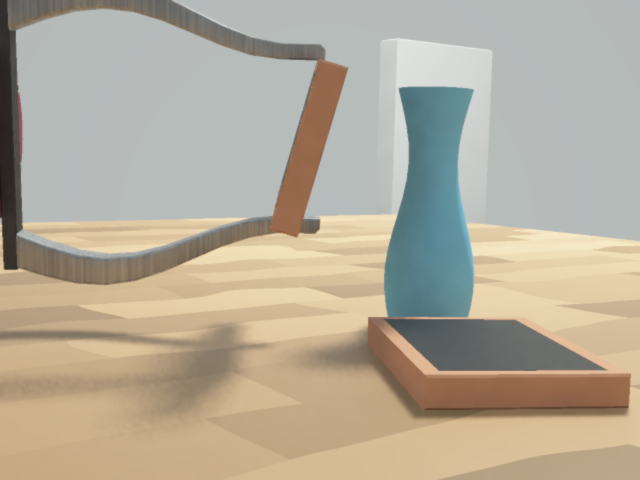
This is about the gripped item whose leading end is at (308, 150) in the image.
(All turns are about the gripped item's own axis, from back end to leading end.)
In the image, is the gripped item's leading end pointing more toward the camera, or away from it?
Toward
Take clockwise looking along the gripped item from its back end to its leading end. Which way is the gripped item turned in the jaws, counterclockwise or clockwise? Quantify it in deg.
Counterclockwise, 15°
